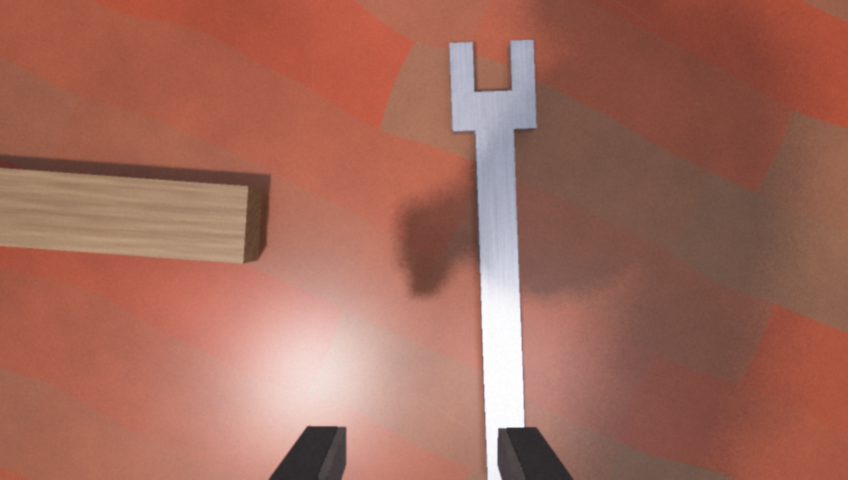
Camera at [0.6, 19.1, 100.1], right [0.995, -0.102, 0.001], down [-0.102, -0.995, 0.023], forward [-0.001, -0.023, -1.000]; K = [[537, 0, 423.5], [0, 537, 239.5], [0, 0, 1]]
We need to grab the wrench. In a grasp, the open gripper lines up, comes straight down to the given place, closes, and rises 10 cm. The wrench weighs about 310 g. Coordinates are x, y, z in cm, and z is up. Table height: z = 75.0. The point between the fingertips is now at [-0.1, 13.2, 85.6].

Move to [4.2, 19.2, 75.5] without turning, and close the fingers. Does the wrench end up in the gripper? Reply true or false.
true

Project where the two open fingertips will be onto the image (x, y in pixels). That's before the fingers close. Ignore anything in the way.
[457, 217] and [547, 217]
